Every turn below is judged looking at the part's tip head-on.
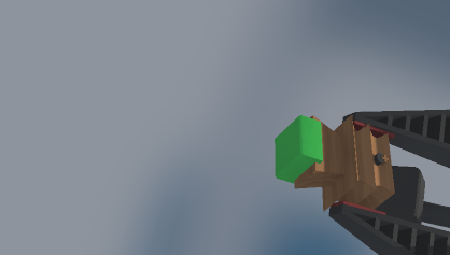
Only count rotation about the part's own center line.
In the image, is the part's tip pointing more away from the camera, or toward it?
toward

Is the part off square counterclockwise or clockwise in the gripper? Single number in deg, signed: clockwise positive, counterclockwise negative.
-20
